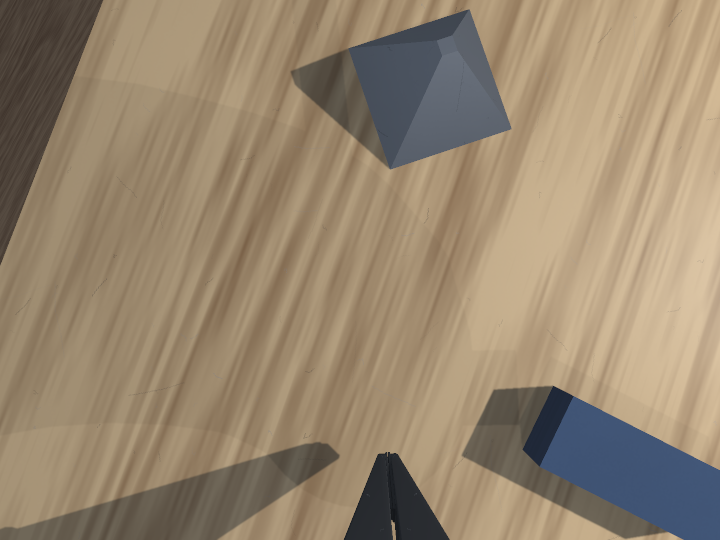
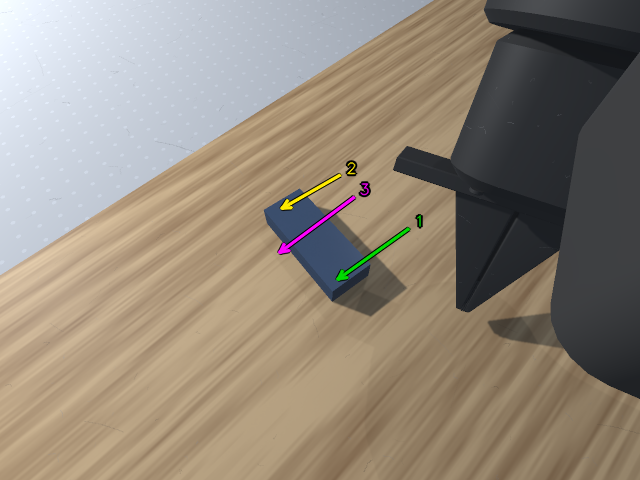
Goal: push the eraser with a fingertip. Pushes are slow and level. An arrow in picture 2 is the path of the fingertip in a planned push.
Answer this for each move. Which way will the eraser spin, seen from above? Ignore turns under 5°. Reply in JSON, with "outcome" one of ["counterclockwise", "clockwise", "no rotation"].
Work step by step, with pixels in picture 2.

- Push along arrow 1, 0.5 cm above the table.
Center of mass: (315, 242)
Path: (408, 229) to (338, 278)
Looking along the push, its line passes 2.3 cm left of the center of mass.
Pushing on the left turns it clockwise.
Answer: {"outcome": "clockwise"}
